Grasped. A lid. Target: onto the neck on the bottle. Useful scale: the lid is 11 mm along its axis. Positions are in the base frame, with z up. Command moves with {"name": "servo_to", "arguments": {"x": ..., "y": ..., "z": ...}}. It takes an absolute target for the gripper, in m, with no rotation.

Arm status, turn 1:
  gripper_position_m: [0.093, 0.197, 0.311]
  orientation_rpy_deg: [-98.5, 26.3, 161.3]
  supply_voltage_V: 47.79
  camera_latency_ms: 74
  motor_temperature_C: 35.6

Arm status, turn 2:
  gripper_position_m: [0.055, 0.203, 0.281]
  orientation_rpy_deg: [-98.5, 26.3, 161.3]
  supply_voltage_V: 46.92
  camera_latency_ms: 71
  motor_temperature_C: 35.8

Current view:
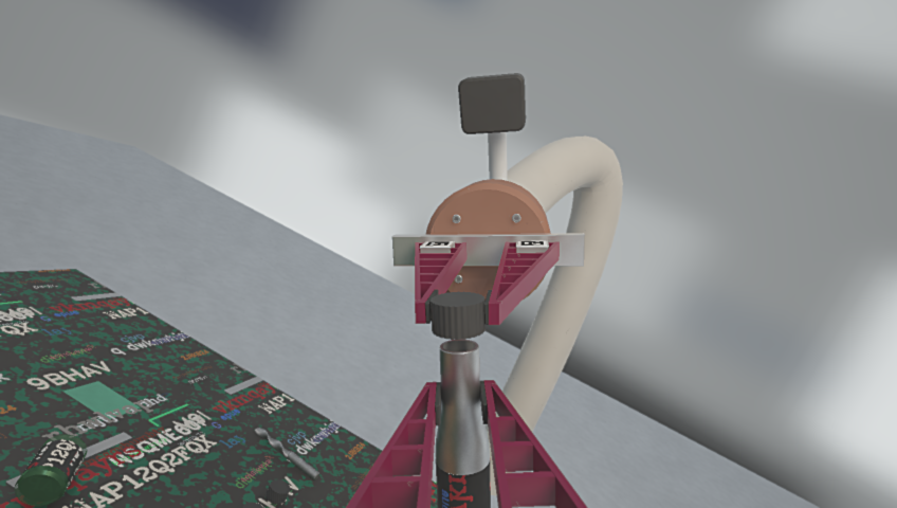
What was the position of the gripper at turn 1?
[0.093, 0.197, 0.311]
